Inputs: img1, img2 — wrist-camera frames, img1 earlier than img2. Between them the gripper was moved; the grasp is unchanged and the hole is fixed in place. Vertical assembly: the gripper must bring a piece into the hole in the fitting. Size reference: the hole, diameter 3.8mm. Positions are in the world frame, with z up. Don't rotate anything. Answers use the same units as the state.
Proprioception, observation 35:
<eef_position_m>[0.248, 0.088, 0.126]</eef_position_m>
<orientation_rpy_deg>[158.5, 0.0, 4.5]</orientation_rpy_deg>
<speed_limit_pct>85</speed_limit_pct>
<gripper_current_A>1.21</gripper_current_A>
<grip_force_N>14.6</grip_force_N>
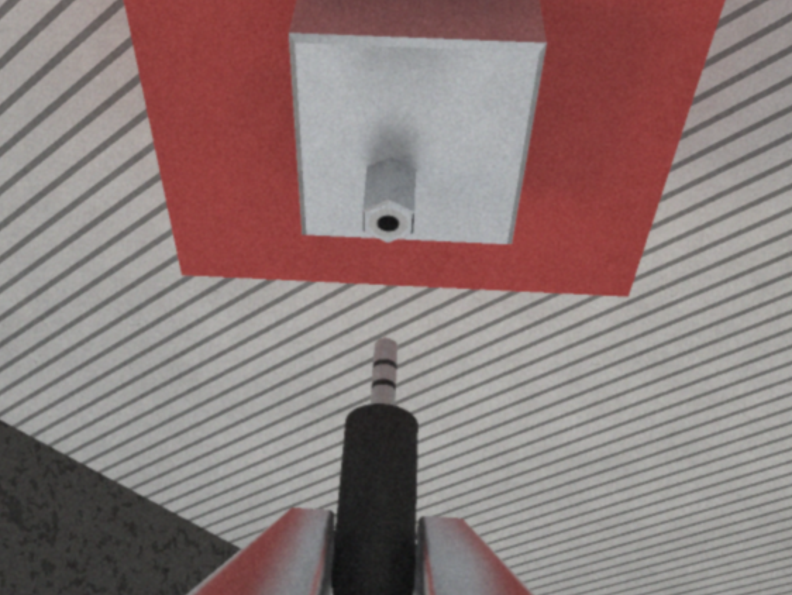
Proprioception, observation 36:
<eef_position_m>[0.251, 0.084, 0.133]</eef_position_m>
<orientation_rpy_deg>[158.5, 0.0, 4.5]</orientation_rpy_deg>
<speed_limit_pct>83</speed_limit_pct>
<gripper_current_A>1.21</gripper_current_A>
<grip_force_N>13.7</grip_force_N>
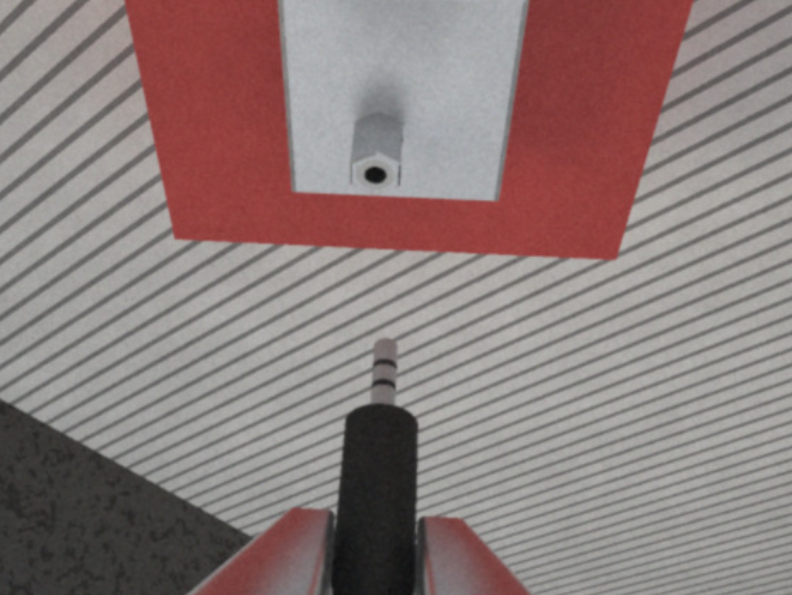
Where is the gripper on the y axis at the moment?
0.084

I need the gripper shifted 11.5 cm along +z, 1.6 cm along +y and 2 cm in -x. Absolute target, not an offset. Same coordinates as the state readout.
[0.231, 0.100, 0.248]
